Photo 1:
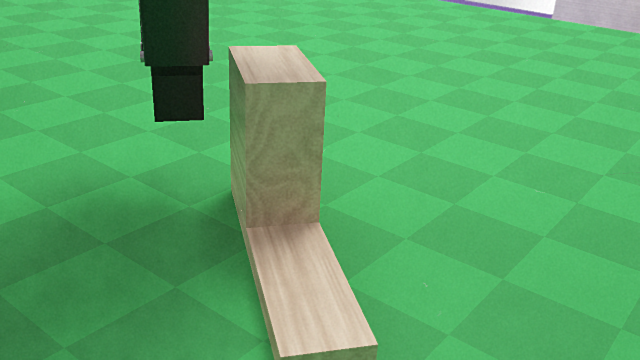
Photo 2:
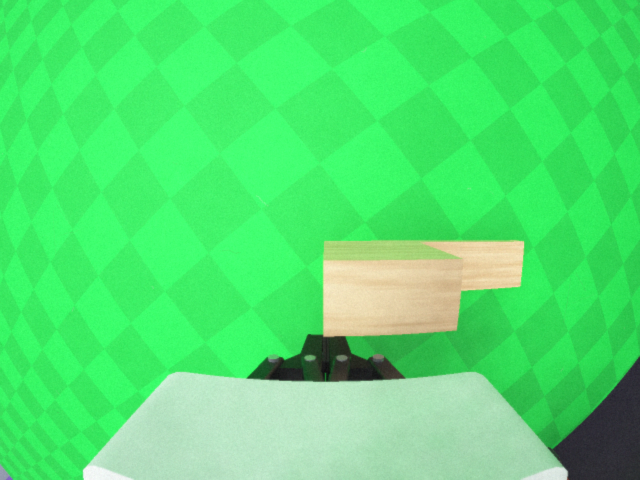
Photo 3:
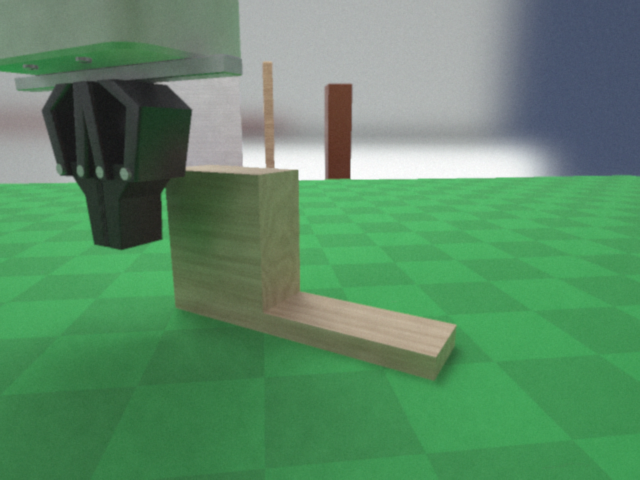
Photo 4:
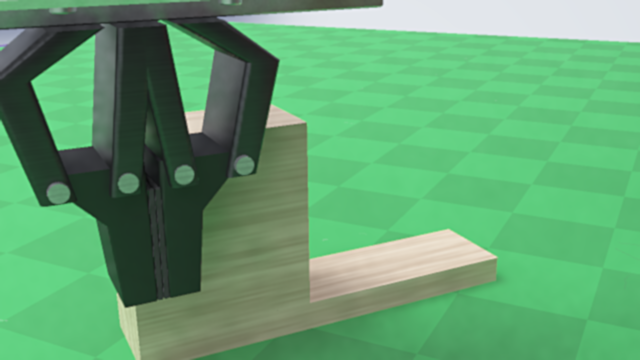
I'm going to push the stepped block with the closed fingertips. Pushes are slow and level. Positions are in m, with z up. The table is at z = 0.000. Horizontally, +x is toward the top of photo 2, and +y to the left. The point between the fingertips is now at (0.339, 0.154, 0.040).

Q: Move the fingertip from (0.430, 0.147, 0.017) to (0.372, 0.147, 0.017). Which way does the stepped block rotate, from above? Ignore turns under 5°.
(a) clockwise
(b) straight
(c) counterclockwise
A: c
